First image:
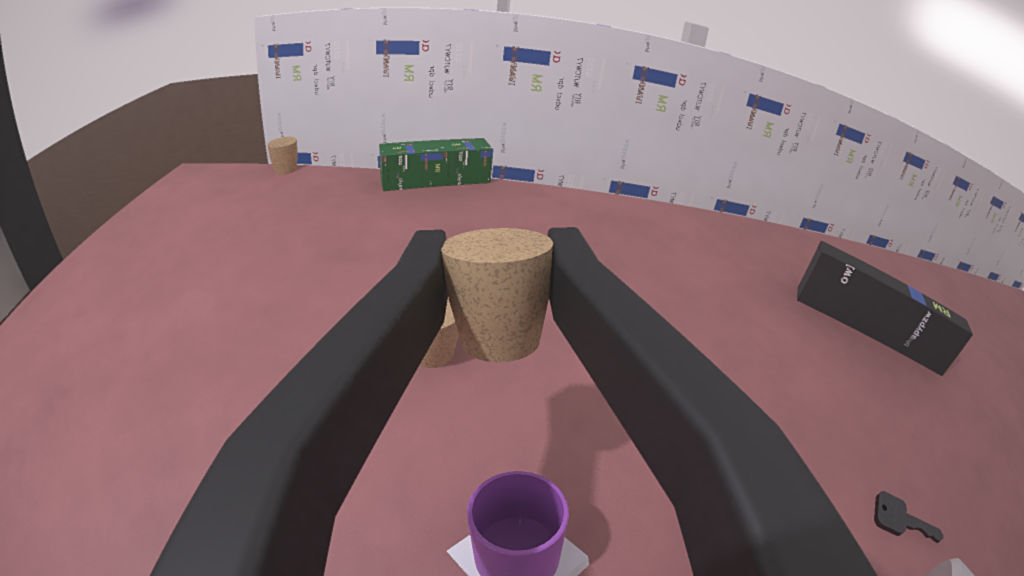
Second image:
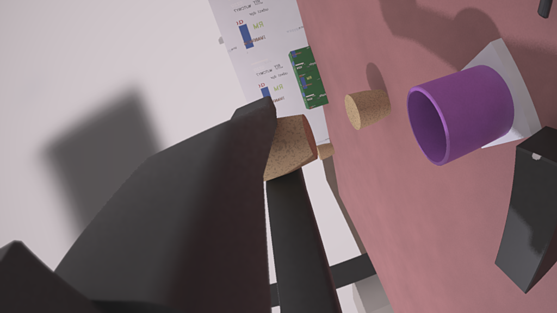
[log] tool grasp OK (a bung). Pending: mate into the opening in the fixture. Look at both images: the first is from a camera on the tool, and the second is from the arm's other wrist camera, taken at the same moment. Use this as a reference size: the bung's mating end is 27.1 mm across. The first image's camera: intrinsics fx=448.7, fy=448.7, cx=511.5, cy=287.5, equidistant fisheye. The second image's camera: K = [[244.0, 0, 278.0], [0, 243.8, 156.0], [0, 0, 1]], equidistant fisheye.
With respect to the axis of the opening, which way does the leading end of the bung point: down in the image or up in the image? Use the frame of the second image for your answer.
Down
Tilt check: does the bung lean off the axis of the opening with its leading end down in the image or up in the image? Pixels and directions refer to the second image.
Down
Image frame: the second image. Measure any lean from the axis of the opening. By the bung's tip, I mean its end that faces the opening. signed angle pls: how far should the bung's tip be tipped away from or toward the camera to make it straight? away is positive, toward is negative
+7°
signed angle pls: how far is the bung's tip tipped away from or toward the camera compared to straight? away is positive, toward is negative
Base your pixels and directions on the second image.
-7°
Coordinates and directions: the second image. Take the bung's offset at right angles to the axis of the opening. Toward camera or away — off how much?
26.9 mm away from the camera.
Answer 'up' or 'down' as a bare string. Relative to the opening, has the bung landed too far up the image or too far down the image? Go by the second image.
up
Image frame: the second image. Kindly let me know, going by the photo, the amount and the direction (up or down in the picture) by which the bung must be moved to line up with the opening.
Down, 12.5 mm
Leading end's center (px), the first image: (501, 341)
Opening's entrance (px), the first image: (517, 510)
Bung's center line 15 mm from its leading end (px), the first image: (498, 292)
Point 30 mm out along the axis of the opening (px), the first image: (519, 451)
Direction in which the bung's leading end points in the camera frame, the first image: [0.03, 0.92, 0.40]
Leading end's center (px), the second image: (310, 136)
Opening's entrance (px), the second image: (425, 126)
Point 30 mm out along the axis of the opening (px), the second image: (352, 154)
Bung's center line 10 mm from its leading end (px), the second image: (290, 142)
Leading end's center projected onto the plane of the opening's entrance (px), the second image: (393, 106)
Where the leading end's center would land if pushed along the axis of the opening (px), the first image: (503, 437)
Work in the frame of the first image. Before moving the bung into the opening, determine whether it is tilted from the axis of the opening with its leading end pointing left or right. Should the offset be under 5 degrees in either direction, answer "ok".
ok
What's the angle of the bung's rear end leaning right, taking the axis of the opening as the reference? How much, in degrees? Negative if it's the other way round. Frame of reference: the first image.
-1
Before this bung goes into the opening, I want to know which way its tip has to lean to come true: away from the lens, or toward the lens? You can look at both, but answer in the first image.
Away from the lens
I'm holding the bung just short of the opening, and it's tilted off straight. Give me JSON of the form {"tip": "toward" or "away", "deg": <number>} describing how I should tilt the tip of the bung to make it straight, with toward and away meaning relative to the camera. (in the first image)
{"tip": "away", "deg": 8}
